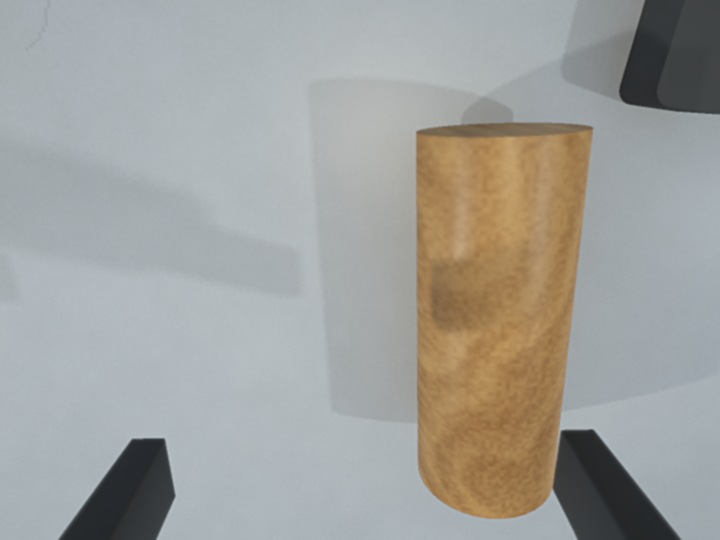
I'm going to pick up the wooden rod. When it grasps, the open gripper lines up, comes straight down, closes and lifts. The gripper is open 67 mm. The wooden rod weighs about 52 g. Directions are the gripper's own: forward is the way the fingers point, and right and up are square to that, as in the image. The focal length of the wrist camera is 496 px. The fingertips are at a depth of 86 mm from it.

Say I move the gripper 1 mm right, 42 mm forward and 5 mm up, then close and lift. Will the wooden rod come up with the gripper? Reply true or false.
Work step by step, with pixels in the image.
Open fingertips: (231, 330) and (499, 325)
Their height above the table: 14 mm
Way in: a finger hits the wooden rod at (523, 394).
Answer: false
